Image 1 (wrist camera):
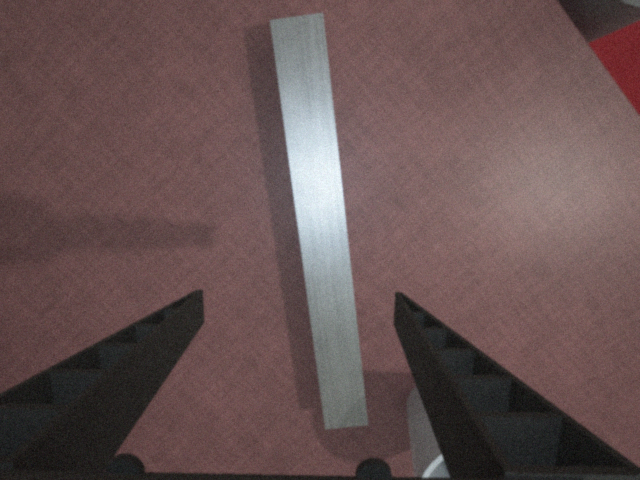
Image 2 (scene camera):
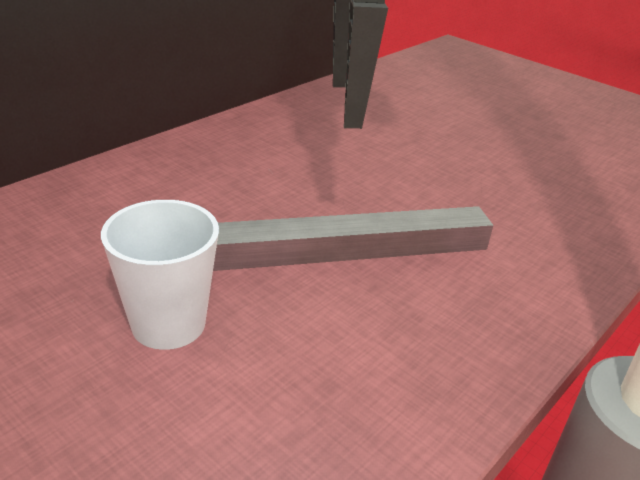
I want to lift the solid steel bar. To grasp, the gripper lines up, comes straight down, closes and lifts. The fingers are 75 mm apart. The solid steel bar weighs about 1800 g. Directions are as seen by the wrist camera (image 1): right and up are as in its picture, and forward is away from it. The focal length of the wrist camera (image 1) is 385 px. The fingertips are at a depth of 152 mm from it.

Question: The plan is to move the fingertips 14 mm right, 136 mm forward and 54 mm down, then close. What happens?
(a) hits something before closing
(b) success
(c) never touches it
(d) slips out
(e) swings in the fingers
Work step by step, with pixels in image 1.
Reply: Open fingertips: [277, 346] and [378, 348]
Their height above the table: 10 mm
Way in: clear.
The fingers overlap it by 17 mm from their tips.
Width at the pads: 33 mm
Once gripped, the pads press on it about 5° from head-on.
Weight: about 1800 g
Center of mass: [324, 239], 83 mm horizontally from the middle of where it's gripped
That's more twist than the pads can resist.
Answer: e
